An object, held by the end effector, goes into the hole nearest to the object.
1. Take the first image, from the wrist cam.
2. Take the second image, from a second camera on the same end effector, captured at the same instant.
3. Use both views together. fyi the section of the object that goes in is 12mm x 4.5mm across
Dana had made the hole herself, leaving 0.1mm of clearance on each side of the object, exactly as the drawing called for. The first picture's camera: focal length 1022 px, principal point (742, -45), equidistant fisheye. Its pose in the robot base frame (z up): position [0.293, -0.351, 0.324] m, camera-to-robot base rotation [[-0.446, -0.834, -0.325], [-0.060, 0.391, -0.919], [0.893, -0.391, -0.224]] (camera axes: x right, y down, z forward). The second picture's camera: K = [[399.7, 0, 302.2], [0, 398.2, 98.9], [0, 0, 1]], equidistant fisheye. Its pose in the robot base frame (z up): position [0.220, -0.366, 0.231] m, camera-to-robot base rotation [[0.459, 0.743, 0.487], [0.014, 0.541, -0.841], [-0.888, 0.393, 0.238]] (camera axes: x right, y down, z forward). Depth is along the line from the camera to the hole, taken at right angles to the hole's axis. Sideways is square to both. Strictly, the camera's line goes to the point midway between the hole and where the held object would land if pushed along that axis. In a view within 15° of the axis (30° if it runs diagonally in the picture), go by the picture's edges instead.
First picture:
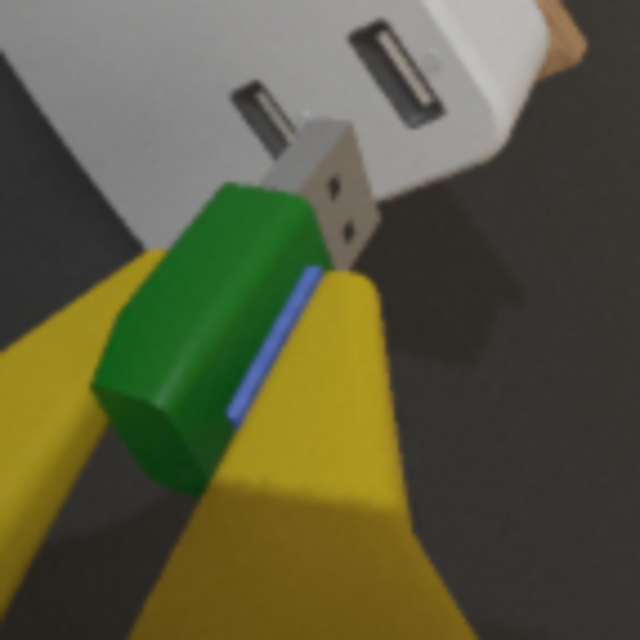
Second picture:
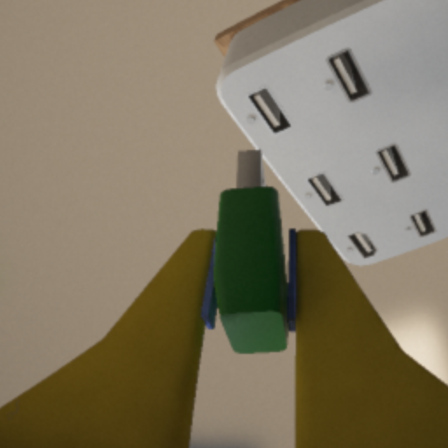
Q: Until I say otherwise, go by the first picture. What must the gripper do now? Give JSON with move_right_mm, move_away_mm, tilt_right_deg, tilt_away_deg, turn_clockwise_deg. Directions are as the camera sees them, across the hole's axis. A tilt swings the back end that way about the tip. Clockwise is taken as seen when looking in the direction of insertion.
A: {"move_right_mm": -1.3, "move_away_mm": 2.3, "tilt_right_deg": 2, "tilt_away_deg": -6, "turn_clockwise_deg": -25}
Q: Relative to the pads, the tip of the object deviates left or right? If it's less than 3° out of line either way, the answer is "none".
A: Right
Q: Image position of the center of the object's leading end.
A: (347, 168)
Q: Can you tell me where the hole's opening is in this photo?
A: (396, 74)
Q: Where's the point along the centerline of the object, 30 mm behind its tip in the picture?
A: (184, 403)
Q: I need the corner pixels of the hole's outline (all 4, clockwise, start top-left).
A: (351, 37), (382, 22), (442, 111), (410, 124)
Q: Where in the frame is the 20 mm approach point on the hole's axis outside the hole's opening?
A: (326, 176)
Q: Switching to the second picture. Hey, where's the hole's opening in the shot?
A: (270, 111)
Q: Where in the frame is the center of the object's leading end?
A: (252, 173)
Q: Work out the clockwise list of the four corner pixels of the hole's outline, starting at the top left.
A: (247, 96), (265, 87), (291, 126), (274, 133)
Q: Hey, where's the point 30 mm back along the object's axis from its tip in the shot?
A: (254, 307)
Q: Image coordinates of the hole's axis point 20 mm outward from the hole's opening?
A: (265, 170)
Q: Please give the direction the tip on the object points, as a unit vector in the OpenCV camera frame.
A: [-0.10, -0.48, 0.87]
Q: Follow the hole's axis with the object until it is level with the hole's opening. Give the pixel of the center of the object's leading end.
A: (260, 115)
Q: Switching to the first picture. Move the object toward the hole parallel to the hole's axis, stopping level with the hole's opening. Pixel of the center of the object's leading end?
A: (415, 67)
